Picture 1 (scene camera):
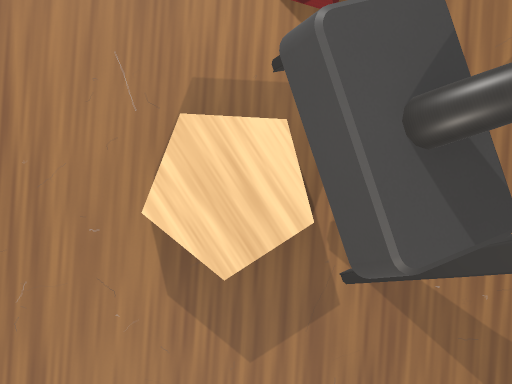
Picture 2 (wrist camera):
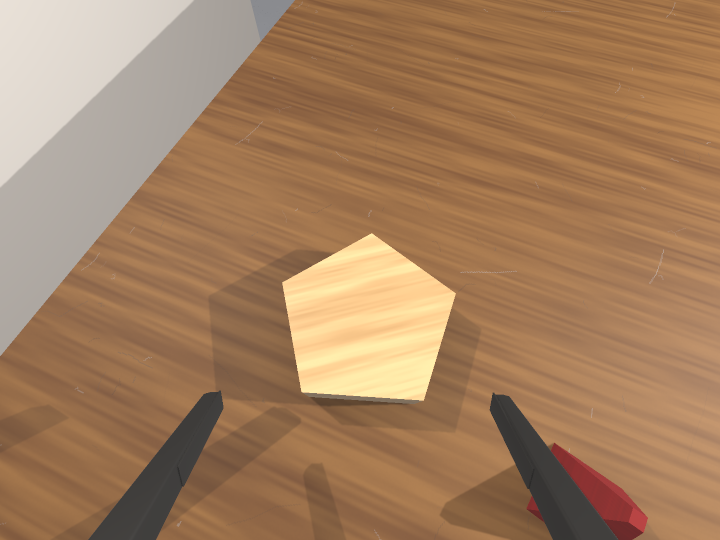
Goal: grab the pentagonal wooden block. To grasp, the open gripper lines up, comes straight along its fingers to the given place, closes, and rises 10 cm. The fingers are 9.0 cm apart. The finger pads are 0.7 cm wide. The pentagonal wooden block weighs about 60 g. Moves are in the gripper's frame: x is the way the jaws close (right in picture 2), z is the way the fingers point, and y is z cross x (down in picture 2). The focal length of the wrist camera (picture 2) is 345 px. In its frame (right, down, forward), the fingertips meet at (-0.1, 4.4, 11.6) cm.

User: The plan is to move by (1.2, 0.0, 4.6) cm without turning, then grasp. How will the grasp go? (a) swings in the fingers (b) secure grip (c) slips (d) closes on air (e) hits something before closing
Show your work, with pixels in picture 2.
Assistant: Open fingertips: (285, 328) and (481, 330)
Their height above the table: 1.5 cm
Way in: clear.
The fingers overlap it by 1.8 cm from their tips.
Width at the pads: 6.8 cm
Once gripped, the pads press on it about 20° from head-on.
Weight: about 60 g
Center of mass: (366, 322)
The pads can hold that.
Answer: b

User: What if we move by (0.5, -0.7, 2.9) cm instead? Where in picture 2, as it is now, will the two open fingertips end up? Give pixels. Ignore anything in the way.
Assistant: (259, 334) and (479, 336)

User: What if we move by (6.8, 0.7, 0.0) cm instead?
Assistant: (423, 416) and (685, 418)

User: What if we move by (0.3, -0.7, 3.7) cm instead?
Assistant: (258, 325) and (469, 327)

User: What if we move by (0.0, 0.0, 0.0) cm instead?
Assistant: (222, 399) and (491, 401)

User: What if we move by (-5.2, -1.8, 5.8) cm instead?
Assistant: (153, 282) and (344, 284)

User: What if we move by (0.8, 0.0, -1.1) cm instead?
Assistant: (234, 424) and (528, 426)

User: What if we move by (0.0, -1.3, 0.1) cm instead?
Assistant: (218, 364) and (495, 366)
